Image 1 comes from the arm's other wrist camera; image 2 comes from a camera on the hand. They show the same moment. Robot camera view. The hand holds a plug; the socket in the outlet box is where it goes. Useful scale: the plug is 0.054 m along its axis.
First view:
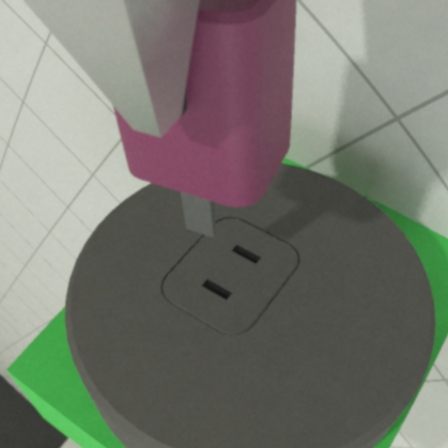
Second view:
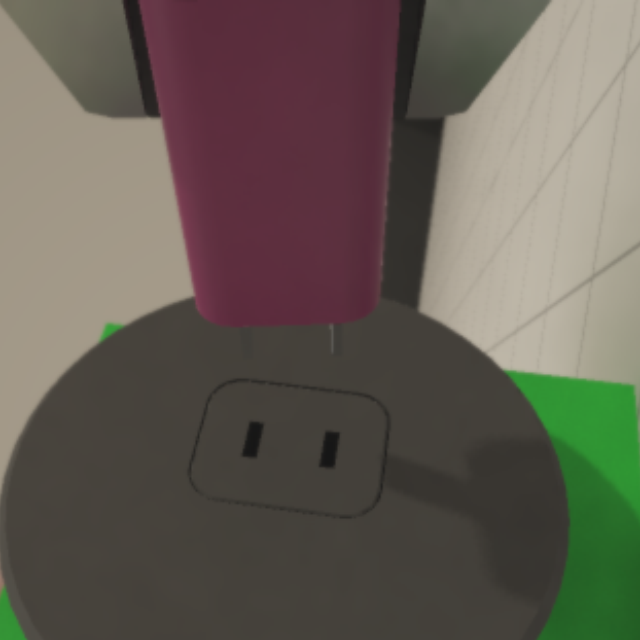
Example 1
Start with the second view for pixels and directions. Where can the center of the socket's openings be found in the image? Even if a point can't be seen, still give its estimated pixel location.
[291, 444]

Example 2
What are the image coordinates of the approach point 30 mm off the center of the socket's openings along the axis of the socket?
[289, 311]

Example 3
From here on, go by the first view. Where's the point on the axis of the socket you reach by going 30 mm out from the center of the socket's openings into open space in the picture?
[233, 181]

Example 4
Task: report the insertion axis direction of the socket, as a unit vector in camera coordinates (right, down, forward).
[0.01, 0.51, 0.86]

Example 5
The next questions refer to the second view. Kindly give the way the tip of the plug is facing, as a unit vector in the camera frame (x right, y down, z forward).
[0.05, 0.55, 0.83]

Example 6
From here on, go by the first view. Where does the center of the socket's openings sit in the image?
[231, 271]

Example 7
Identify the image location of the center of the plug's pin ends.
[214, 210]

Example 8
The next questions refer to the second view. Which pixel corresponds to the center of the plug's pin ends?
[292, 343]

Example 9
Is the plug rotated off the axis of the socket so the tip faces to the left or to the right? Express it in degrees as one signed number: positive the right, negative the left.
2.0

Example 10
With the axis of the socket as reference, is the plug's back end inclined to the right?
No

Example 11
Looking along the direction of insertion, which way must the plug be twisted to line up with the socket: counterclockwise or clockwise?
clockwise

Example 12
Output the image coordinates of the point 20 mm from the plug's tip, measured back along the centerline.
[286, 228]

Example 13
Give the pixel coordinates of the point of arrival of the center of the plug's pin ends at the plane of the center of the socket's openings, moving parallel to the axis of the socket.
[293, 422]

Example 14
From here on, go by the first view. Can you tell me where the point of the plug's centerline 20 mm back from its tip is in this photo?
[208, 140]

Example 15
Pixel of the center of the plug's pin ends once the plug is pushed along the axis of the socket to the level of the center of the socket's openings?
[215, 264]

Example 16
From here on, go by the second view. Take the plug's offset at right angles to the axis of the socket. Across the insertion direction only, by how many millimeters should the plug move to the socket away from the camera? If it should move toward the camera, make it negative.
-4.4 mm

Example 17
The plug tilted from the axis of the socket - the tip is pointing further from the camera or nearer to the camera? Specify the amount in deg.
1.9° nearer

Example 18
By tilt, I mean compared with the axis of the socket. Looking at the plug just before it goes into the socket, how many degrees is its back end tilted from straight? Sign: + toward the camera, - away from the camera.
-1.9°

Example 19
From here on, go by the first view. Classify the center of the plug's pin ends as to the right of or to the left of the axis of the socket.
Left
